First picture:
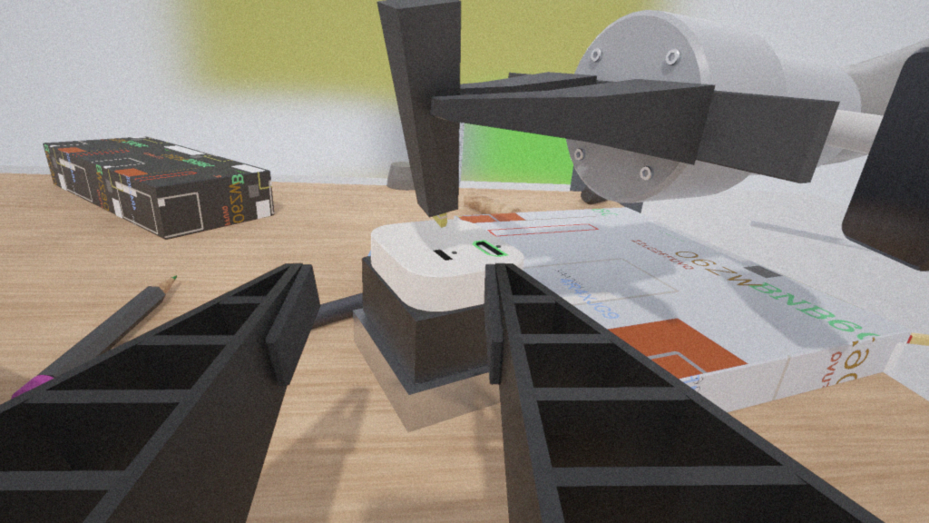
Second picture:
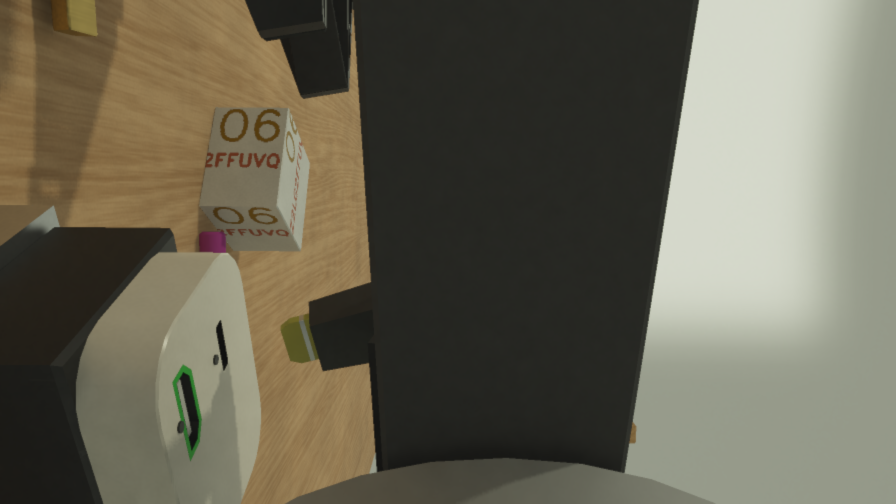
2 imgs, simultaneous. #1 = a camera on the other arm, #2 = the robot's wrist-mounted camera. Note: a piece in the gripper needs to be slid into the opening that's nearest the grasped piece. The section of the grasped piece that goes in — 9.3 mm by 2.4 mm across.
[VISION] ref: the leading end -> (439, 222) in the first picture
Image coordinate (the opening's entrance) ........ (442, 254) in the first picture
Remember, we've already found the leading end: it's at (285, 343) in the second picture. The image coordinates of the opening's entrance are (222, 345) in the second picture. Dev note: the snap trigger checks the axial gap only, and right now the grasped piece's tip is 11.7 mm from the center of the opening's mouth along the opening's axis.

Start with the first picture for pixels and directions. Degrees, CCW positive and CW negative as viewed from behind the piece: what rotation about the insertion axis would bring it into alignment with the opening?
3°
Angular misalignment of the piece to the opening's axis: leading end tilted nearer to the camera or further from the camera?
Further
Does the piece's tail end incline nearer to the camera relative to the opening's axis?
Yes
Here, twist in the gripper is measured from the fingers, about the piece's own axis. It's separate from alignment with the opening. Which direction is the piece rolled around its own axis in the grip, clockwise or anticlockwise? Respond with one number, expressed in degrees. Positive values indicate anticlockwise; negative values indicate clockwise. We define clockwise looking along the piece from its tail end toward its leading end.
-4
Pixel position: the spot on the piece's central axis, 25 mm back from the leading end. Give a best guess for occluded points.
(432, 150)
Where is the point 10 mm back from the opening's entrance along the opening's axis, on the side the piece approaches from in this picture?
(444, 226)
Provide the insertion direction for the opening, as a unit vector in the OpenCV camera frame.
[-0.06, 0.92, 0.38]
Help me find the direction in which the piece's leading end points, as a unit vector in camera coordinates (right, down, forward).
[0.05, 0.80, 0.59]
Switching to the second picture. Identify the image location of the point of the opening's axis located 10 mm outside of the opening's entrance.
(274, 346)
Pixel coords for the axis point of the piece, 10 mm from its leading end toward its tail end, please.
(336, 330)
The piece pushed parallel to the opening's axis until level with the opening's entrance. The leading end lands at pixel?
(225, 342)
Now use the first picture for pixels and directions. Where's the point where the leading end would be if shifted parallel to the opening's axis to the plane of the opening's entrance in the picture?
(437, 254)
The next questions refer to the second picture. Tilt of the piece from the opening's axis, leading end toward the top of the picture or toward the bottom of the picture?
Down
